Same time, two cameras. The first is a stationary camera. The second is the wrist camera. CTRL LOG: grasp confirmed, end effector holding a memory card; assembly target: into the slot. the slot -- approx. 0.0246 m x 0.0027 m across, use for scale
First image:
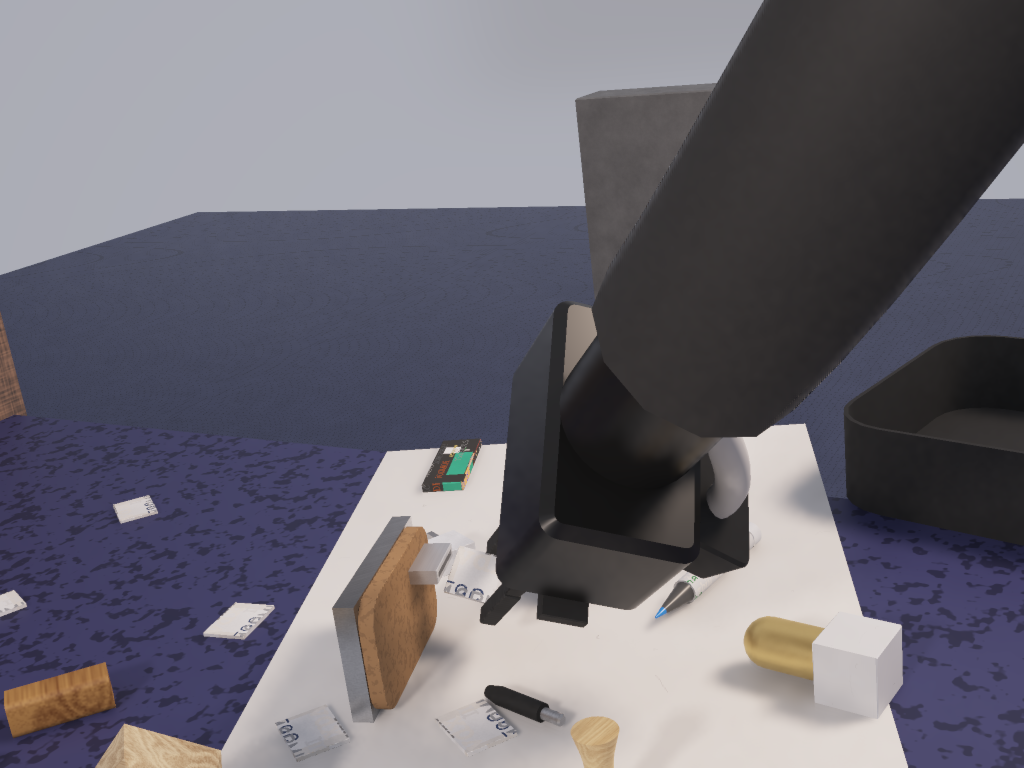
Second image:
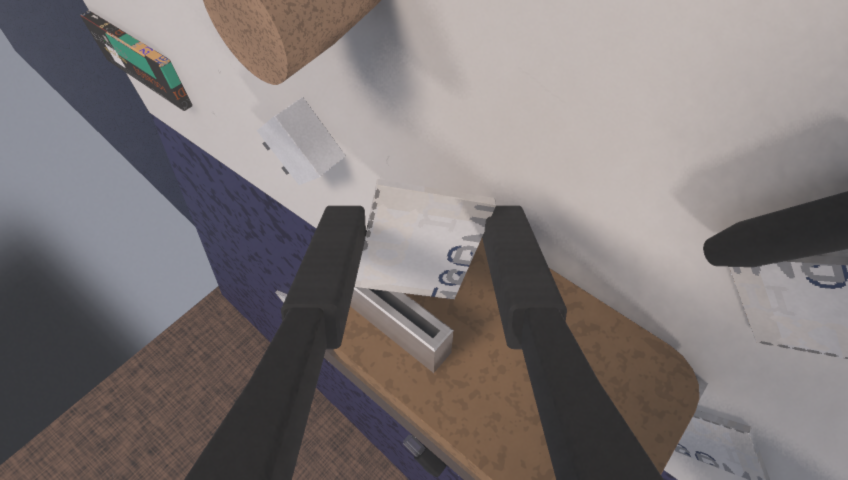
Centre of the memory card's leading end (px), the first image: (451, 568)
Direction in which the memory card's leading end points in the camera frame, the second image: [-0.22, 0.67, 0.71]
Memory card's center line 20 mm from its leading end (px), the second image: (424, 233)
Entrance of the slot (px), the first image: (445, 563)
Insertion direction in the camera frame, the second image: [0.00, 0.57, 0.82]
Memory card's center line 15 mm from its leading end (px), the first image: (481, 576)
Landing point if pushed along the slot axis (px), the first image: (445, 568)
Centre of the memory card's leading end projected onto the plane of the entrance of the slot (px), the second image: (405, 296)
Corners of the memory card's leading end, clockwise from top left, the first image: (459, 545), (459, 547), (443, 592), (443, 591)
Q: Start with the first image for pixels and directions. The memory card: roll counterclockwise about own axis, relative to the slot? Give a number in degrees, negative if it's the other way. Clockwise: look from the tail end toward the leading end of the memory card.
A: 40
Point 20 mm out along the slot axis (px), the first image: (485, 562)
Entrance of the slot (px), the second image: (397, 304)
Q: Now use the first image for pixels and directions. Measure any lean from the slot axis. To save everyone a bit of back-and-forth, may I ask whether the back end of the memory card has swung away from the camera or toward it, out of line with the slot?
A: Away
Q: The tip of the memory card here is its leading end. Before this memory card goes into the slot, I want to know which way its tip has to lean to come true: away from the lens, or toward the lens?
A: Away from the lens
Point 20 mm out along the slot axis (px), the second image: (392, 259)
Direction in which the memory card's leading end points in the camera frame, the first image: [-0.95, -0.23, 0.20]
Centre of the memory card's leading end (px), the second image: (405, 290)
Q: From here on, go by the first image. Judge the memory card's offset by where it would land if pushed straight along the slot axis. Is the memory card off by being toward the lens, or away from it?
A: Away from the lens, 1.3 mm.
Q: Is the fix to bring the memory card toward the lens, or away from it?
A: Toward the lens, 1.3 mm.
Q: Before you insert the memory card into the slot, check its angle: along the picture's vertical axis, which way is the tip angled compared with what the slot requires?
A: Up
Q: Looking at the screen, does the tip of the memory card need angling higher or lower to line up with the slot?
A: Lower
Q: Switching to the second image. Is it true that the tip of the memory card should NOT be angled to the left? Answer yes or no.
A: yes
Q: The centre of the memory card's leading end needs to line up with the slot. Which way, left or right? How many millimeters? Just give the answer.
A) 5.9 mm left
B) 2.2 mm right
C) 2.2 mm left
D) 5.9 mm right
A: C
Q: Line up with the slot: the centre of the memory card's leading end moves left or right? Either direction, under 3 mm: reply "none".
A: none
